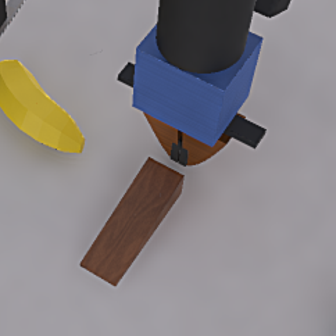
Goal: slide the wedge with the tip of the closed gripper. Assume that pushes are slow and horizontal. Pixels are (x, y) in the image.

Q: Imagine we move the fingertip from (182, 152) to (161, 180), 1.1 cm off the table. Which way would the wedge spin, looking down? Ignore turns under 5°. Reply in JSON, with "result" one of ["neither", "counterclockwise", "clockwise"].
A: {"result": "neither"}
